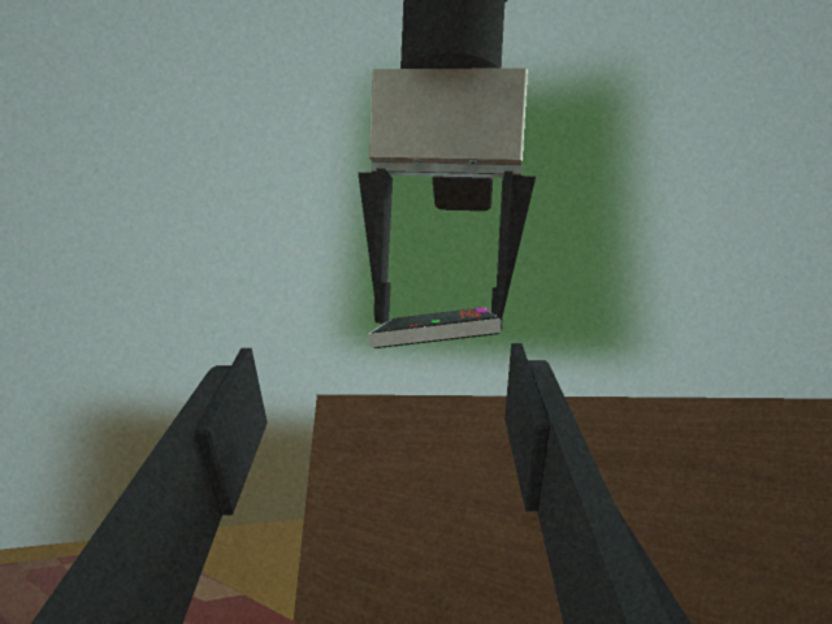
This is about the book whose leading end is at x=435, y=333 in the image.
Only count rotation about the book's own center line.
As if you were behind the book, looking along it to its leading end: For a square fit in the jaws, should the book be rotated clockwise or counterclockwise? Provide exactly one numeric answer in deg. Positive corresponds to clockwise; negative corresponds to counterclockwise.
-10
